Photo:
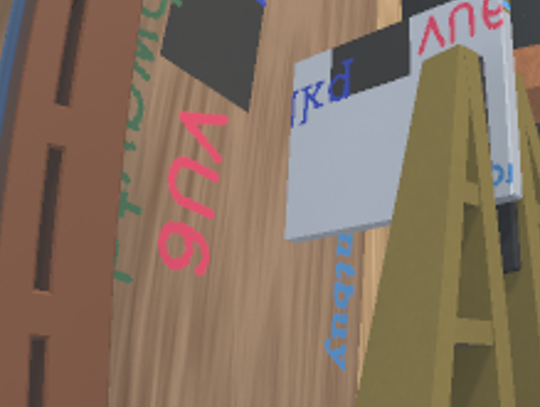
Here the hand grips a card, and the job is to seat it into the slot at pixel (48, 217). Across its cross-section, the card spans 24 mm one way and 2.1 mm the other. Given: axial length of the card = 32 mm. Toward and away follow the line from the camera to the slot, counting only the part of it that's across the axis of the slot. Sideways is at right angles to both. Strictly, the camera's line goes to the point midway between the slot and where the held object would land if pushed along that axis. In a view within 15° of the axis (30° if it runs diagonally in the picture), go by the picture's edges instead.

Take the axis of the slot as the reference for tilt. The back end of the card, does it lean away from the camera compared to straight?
Yes
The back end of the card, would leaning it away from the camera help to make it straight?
No
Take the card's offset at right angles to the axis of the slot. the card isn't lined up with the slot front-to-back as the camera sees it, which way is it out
back, away from the camera
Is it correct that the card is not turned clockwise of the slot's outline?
No
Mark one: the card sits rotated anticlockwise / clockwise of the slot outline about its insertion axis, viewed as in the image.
clockwise
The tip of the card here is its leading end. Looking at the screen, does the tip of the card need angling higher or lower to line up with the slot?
Lower
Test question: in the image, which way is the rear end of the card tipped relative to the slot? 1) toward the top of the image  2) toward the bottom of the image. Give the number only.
2
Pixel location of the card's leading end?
(294, 150)
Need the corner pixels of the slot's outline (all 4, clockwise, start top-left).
(49, 146), (63, 149), (49, 291), (35, 289)
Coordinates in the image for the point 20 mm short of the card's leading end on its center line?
(419, 112)
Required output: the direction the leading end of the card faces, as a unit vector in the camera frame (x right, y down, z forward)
[-0.78, 0.23, 0.59]
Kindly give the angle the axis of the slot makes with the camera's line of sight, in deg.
16 degrees
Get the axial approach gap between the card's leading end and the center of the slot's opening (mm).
45 mm
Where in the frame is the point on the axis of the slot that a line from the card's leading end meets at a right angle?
(138, 154)
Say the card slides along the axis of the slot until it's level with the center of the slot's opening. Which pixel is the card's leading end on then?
(163, 210)
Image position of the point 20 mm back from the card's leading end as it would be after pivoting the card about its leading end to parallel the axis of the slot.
(393, 105)
